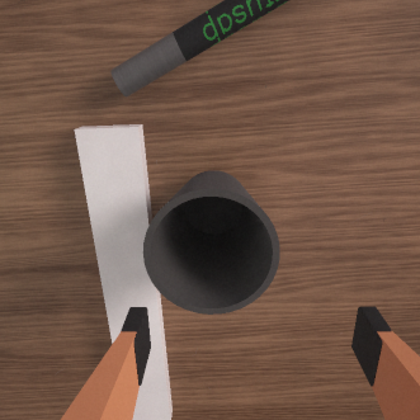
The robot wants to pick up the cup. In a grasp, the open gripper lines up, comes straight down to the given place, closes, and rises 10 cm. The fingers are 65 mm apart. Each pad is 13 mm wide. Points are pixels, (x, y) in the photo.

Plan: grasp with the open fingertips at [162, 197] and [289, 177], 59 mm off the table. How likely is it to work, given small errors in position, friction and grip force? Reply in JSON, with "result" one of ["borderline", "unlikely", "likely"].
{"result": "unlikely"}
